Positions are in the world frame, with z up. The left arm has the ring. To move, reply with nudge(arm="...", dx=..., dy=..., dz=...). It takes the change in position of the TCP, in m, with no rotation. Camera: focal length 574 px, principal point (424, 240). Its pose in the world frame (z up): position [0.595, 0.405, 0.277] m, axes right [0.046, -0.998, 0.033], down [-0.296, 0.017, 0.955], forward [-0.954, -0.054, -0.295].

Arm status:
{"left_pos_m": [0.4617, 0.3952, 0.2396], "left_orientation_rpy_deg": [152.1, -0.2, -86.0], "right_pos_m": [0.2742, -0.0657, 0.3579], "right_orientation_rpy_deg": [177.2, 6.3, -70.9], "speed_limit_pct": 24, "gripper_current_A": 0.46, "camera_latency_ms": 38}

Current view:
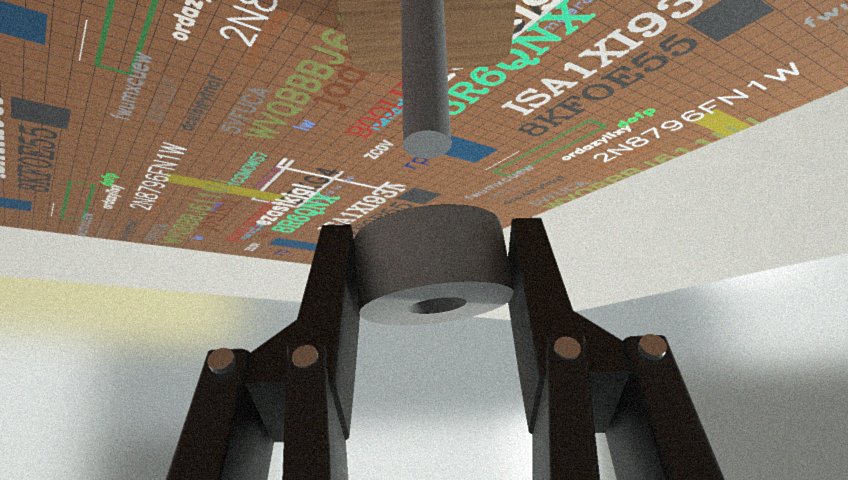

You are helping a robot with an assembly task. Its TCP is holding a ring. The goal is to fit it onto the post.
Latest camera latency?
38 ms

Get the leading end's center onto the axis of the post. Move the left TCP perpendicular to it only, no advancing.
nudge(arm="left", dx=0.0006, dy=-0.0005, dz=-0.0001)

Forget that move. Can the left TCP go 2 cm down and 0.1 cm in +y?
nudge(arm="left", dx=0.0000, dy=0.0010, dz=-0.0200)
